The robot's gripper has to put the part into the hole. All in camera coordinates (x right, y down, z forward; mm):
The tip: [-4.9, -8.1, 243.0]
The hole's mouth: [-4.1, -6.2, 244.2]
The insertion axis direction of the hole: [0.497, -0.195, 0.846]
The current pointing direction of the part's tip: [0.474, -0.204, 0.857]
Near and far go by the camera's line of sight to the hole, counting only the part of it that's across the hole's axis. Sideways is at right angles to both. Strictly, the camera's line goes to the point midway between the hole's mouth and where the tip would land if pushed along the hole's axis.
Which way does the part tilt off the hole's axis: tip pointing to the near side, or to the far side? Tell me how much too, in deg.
far side, 1°
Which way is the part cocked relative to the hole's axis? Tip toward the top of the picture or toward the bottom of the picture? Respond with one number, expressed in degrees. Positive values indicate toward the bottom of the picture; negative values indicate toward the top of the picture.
-1
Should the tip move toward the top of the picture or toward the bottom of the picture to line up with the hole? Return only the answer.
down
